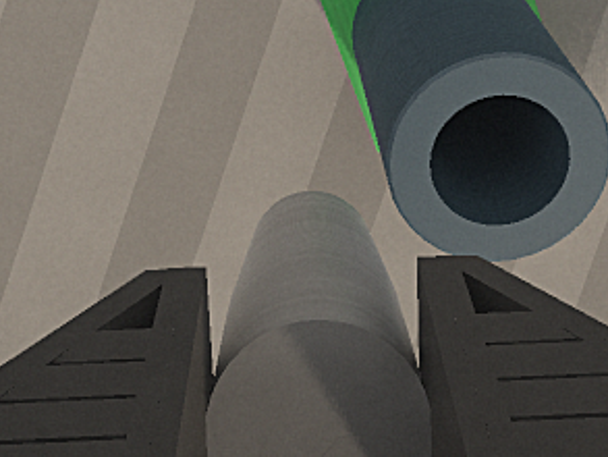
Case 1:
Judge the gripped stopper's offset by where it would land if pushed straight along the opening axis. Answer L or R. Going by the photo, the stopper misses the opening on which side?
L
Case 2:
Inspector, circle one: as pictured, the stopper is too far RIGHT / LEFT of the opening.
Left
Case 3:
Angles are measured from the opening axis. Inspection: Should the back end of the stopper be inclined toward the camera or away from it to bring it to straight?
The back end should be inclined 12° away from the camera.
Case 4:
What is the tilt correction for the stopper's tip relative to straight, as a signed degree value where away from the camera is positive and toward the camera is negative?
-12°
